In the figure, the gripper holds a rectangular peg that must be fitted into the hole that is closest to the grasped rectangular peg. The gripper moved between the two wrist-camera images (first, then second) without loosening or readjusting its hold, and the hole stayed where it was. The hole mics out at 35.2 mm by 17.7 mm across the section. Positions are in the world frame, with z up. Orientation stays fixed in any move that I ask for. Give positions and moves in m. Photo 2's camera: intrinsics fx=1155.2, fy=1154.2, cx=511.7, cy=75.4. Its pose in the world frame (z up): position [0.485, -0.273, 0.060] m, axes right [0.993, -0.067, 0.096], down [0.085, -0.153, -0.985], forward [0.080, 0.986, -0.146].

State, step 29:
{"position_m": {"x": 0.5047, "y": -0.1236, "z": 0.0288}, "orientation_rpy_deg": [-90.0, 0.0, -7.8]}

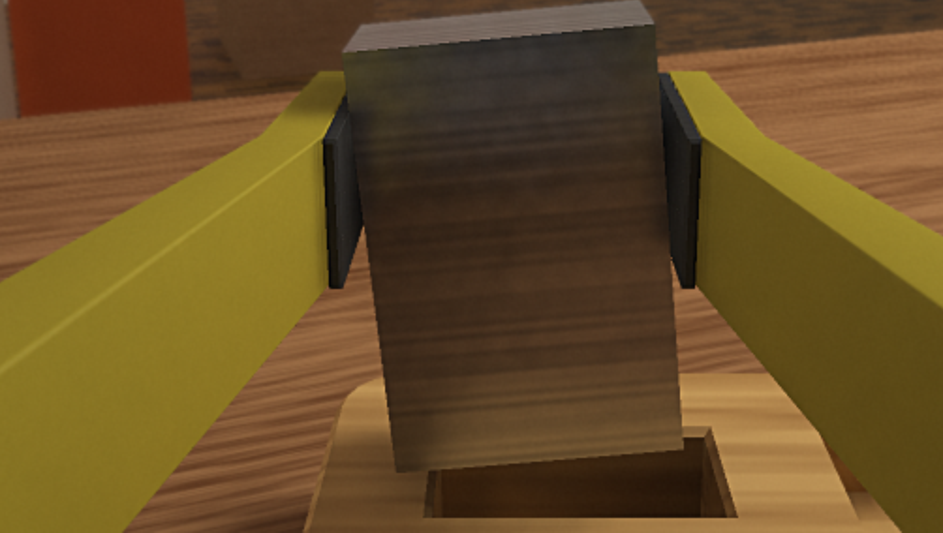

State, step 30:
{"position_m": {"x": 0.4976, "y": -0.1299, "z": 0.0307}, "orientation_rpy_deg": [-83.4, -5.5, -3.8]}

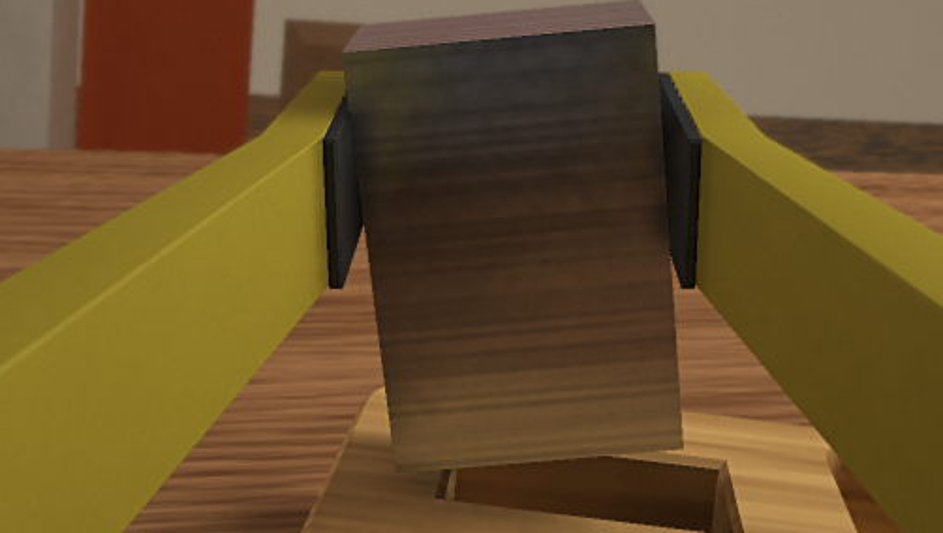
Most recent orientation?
[-83.4, -5.5, -3.8]

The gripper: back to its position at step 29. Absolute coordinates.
{"x": 0.5047, "y": -0.1236, "z": 0.0288}

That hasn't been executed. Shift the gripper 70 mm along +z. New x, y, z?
{"x": 0.4976, "y": -0.1299, "z": 0.1007}
